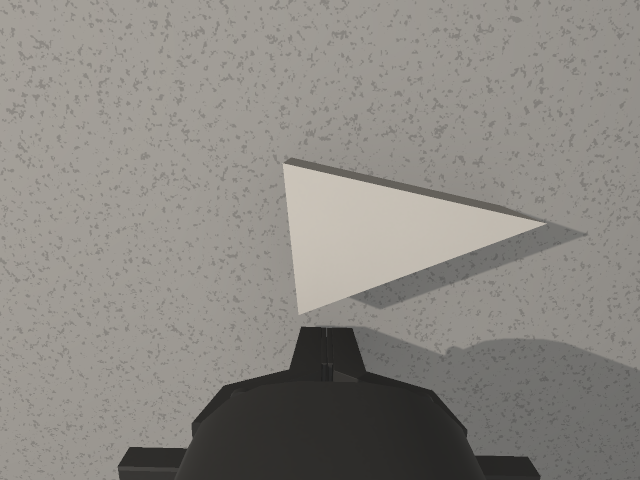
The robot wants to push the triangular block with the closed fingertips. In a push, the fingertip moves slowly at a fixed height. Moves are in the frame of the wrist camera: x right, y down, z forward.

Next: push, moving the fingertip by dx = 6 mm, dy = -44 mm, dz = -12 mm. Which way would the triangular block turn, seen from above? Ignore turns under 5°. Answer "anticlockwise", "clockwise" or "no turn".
clockwise
